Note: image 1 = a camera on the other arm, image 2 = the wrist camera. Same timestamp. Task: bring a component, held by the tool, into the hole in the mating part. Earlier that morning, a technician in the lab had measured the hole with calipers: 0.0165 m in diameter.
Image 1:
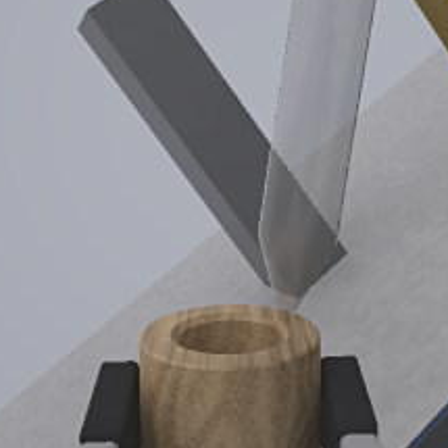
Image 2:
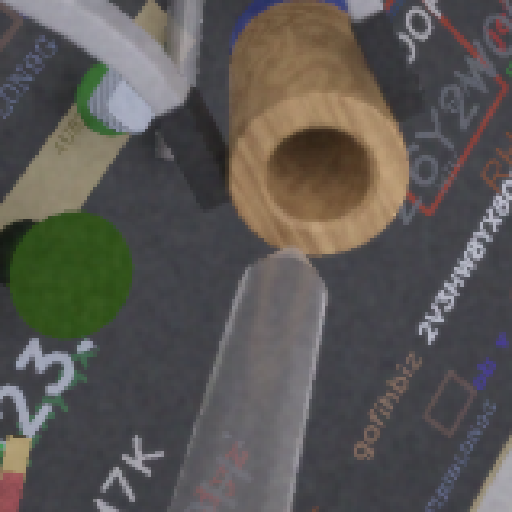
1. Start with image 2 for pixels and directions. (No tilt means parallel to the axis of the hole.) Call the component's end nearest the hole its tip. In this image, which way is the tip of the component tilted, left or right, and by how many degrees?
Right, 9 degrees

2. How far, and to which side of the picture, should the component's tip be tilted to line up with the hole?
9° to the left

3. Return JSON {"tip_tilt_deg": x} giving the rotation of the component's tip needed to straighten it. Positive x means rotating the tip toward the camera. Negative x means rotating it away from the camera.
{"tip_tilt_deg": 2}

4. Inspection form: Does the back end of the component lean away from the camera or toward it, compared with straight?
The back end leans 2° toward the camera.

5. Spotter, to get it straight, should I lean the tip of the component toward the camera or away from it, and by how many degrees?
Toward the camera, 2°

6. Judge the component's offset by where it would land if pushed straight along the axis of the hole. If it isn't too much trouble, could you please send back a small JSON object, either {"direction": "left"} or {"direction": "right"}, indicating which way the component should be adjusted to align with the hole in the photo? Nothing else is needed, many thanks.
{"direction": "right"}

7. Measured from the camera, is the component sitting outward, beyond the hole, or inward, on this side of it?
Outward

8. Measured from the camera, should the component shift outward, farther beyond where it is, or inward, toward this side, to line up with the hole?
Inward
